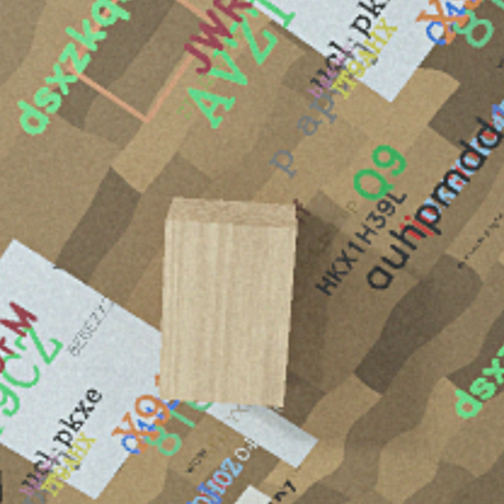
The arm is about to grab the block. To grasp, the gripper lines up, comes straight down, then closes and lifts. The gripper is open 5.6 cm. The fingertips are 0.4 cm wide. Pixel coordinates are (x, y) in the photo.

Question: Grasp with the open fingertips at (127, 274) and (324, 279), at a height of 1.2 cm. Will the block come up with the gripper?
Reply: Yes.
